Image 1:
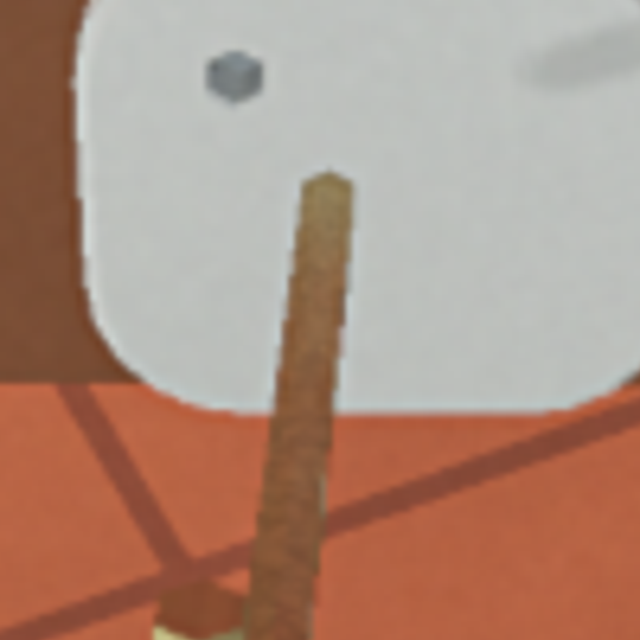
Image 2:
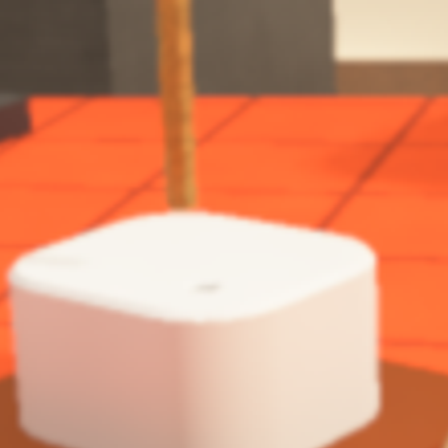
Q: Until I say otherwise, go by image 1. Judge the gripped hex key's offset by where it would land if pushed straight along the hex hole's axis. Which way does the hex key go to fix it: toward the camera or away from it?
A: Toward the camera, 3 mm.
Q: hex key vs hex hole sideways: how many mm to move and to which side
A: 7 mm, left
